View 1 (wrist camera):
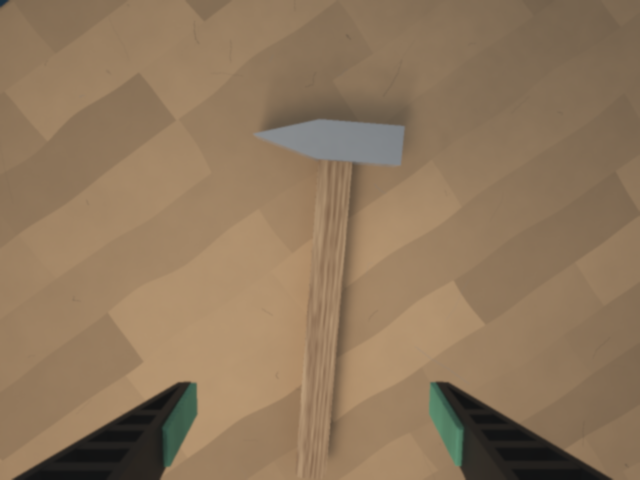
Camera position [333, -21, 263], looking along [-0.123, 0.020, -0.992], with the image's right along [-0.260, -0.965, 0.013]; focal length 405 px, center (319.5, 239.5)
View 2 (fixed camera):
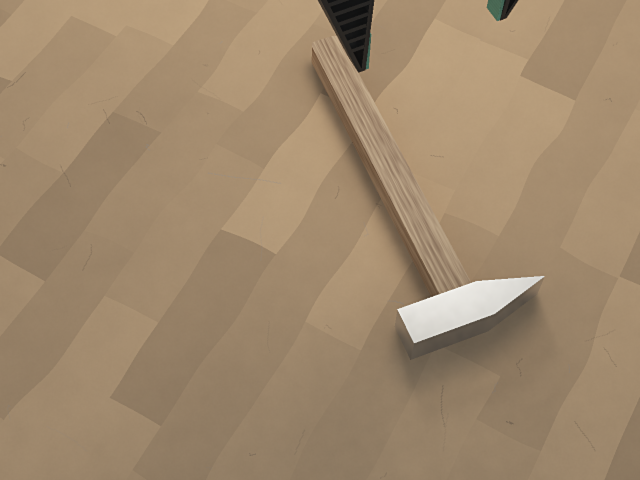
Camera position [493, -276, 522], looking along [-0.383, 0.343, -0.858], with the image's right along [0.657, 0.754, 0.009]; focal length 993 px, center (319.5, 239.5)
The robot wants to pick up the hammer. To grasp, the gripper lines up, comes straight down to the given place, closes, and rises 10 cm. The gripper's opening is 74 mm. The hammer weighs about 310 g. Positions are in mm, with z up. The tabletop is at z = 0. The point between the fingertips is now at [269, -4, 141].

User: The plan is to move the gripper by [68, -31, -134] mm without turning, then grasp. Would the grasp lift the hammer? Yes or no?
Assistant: Yes

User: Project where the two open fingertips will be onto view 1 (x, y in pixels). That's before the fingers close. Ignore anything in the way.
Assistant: [275, 176] and [393, 177]

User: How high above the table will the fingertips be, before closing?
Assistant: 7 mm
